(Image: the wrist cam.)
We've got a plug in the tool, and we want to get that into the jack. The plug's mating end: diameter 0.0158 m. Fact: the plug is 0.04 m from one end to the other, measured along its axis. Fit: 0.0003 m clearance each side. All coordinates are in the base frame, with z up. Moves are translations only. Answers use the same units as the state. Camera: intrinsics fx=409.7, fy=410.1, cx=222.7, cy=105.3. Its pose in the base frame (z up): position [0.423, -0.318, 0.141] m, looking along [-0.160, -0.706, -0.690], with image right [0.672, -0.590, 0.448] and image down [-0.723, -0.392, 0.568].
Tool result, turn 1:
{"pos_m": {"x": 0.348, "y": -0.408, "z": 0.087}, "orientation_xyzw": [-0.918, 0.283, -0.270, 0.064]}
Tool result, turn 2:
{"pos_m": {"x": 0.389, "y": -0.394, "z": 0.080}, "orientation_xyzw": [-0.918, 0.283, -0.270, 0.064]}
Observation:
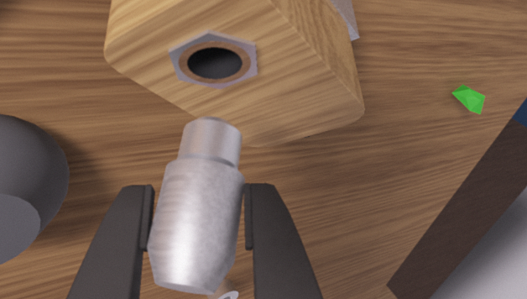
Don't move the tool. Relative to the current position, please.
{"x": 0.000, "y": 0.000, "z": 0.000}

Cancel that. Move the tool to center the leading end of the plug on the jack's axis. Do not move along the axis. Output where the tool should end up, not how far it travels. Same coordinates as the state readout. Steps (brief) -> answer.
Now at {"x": 0.389, "y": -0.394, "z": 0.080}
Move by {"x": 0.000, "y": -0.001, "z": 0.000}
x: 0.389 + 0.000 = 0.389
y: -0.394 - 0.001 = -0.395
z: 0.080 + 0.000 = 0.080
Final answer: {"x": 0.389, "y": -0.395, "z": 0.080}

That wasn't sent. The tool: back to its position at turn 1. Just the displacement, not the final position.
{"x": -0.041, "y": -0.014, "z": 0.007}
